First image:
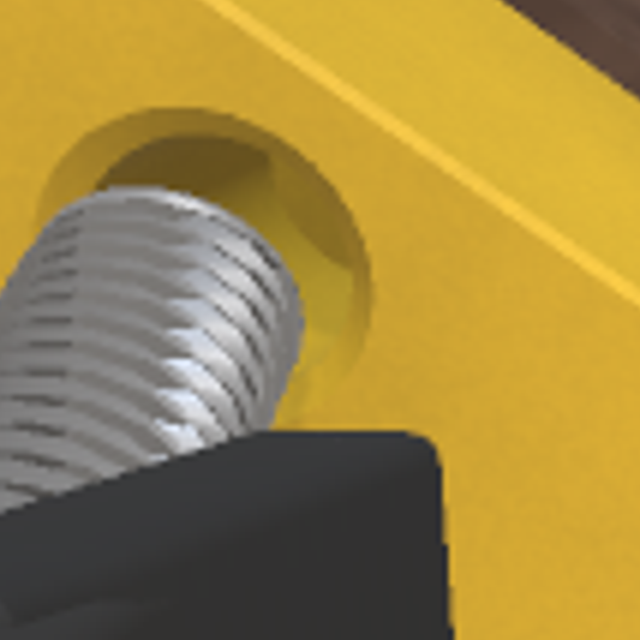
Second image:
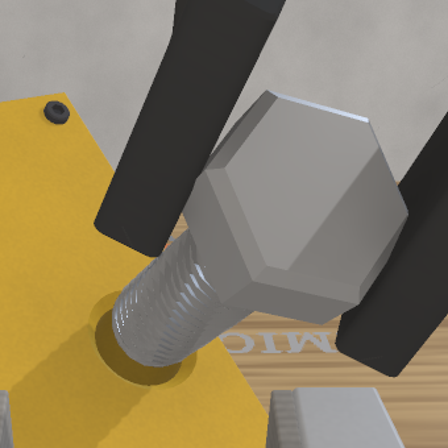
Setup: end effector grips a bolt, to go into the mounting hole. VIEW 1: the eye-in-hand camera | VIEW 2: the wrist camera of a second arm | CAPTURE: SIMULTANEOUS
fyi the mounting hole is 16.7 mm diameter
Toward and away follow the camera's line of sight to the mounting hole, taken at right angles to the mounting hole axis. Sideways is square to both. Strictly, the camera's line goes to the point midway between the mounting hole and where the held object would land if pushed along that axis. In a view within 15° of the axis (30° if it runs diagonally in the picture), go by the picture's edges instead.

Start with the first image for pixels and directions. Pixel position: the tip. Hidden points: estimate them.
(169, 296)
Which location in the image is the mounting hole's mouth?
(203, 273)
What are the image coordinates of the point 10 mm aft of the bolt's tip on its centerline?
(124, 387)
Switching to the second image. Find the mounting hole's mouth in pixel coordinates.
(143, 338)
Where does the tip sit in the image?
(153, 324)
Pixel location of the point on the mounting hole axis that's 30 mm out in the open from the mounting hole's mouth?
(217, 231)
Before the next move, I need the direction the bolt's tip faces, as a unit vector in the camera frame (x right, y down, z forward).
[-0.34, 0.15, 0.93]
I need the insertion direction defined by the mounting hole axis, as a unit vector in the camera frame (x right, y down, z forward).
[-0.37, 0.44, 0.81]
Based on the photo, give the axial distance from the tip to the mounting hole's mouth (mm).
4.9
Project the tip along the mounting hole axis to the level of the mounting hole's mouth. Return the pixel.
(142, 339)
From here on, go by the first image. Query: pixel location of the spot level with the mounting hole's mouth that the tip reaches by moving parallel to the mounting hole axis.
(202, 277)
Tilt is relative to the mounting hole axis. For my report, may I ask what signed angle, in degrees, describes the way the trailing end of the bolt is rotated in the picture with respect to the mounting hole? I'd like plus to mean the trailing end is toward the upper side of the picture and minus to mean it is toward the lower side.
-18.1°
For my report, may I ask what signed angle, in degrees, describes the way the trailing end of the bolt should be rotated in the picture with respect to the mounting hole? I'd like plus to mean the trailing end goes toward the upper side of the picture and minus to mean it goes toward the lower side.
+18.1°
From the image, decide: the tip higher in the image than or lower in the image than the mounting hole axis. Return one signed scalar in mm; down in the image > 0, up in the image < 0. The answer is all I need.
0.2
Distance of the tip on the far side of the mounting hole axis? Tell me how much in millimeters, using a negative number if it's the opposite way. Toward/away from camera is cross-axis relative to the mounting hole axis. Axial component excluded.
0.2
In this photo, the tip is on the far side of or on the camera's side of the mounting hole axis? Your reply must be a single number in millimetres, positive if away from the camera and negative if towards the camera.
0.2
